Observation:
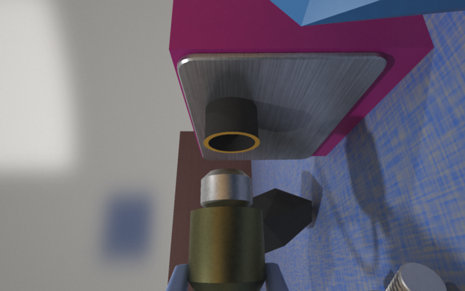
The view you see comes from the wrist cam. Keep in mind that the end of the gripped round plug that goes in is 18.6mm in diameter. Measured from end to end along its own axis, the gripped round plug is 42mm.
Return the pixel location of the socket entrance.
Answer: (231, 143)
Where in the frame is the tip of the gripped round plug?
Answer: (226, 173)
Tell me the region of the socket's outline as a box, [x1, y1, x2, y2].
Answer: [208, 133, 255, 151]
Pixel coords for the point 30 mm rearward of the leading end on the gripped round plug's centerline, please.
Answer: (227, 261)
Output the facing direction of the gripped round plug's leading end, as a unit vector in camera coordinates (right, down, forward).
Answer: [-0.01, -0.93, 0.37]
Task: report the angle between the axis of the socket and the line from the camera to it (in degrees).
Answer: 68°
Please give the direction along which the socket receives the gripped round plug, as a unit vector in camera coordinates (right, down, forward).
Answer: [-0.01, -0.93, 0.37]
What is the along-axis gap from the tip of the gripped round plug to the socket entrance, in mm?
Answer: 13.7 mm
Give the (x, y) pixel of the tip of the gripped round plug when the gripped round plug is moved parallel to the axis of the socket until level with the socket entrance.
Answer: (226, 139)
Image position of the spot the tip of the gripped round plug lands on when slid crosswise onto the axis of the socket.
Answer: (232, 176)
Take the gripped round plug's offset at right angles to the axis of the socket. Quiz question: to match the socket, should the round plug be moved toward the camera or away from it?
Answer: Away from it
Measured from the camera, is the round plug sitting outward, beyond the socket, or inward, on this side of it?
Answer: Inward
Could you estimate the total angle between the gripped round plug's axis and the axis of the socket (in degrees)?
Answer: 0°
